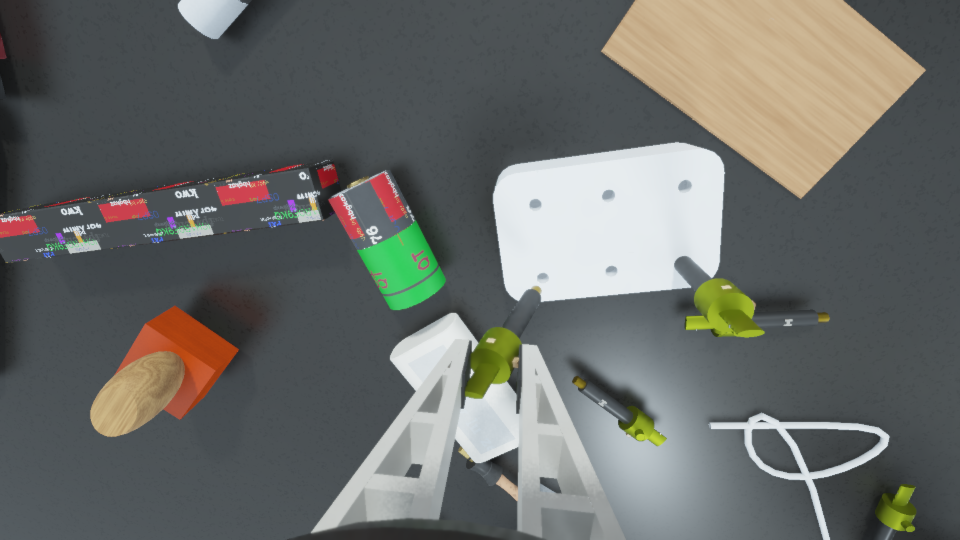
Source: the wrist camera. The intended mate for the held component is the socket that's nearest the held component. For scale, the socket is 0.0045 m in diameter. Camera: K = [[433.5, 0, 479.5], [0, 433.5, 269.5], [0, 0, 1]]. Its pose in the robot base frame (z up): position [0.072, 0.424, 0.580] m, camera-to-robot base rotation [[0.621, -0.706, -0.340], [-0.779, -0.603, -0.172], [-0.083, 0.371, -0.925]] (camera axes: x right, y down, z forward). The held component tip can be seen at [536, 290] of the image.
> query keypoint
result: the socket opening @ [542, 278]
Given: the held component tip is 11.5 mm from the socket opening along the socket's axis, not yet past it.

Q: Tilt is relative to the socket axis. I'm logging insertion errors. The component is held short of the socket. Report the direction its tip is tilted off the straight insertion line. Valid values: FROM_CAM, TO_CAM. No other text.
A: TO_CAM

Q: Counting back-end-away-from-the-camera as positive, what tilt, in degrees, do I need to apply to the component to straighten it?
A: -4.7 degrees

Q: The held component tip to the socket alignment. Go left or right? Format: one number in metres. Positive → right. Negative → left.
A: 0.0027

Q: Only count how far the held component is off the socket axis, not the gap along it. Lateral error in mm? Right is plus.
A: -2.7 mm

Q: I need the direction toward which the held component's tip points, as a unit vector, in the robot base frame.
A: [0.31, -0.18, -0.94]

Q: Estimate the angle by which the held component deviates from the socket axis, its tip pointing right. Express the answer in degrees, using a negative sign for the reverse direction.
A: 20.2

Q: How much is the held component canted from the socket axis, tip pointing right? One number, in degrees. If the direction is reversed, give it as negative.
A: 20.2

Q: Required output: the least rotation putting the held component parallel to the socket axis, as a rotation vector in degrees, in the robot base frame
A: [10, 18, 0]

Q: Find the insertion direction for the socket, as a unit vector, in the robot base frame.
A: [0.00, 0.00, -1.00]

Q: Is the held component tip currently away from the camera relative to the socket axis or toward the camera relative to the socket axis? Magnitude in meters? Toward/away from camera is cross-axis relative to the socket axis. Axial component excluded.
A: 0.0006 m toward

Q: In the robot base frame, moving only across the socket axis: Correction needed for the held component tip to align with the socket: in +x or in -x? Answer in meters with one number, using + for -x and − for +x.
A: -0.0016

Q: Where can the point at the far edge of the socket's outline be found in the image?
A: [543, 283]

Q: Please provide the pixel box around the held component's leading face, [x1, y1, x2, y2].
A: [531, 285, 542, 295]

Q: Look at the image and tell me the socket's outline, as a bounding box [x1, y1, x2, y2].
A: [536, 272, 548, 283]

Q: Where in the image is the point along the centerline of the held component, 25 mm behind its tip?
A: [512, 329]

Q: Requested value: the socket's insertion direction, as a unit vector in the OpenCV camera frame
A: [0.08, -0.37, 0.92]

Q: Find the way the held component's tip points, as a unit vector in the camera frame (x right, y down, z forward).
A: [0.41, -0.45, 0.79]

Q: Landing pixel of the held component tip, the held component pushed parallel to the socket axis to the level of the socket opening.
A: [535, 277]
